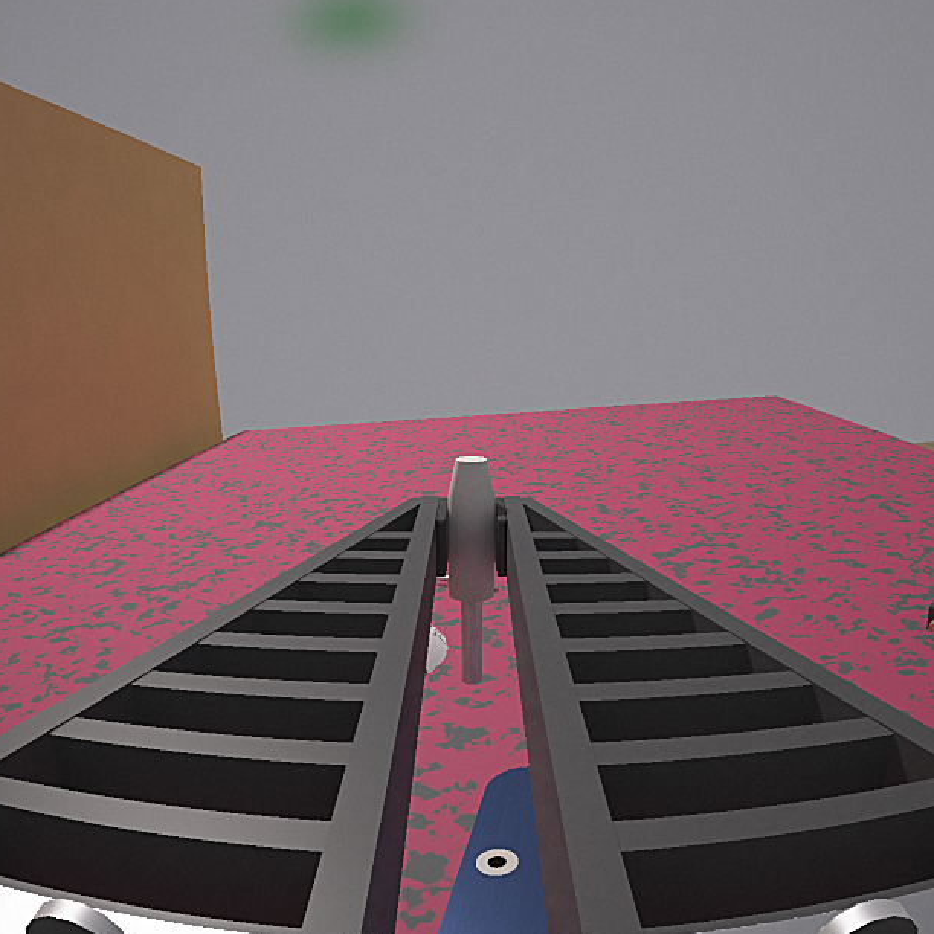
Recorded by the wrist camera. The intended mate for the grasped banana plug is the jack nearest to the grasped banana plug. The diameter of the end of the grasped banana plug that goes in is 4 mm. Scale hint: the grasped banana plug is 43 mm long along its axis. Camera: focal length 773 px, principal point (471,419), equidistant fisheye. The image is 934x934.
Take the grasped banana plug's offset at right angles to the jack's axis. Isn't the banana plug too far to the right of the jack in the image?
No
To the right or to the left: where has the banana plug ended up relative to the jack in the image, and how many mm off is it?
To the left, 2.2 mm
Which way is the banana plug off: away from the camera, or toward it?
toward
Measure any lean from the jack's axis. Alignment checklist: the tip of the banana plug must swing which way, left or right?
right
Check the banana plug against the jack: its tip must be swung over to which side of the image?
Right
